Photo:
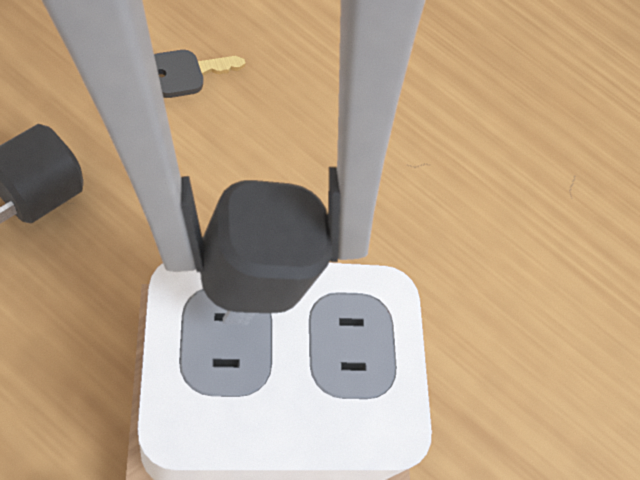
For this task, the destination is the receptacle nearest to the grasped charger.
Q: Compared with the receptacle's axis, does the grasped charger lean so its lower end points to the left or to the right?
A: Left
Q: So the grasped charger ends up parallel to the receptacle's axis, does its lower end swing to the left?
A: No
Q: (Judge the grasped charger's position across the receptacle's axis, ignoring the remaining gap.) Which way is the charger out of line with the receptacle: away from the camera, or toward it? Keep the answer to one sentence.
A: It is out of line away from the camera.
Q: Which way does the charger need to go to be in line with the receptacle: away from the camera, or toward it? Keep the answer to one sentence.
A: It needs to go toward the camera.
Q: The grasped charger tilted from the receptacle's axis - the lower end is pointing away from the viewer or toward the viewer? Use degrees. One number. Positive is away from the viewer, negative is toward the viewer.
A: -4
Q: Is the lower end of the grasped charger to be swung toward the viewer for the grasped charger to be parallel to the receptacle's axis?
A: No
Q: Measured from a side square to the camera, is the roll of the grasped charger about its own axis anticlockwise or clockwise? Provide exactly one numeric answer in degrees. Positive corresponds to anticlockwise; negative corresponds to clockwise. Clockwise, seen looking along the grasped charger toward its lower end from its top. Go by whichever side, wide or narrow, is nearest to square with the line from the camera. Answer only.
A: +31
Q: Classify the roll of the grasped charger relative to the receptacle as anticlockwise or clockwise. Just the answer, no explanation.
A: Anticlockwise
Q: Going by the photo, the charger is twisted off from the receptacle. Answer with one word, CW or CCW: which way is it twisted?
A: CCW
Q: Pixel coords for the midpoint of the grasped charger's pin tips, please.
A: [233, 298]
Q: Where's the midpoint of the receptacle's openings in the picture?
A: [226, 340]
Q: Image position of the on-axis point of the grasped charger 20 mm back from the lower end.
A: [253, 266]
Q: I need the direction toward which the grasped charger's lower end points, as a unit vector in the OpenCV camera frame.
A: [-0.32, 0.45, 0.83]
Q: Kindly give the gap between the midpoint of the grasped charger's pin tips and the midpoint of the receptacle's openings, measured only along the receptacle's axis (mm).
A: 11.9
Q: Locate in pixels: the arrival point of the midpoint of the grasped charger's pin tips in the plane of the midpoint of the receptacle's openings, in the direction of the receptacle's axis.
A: [229, 314]
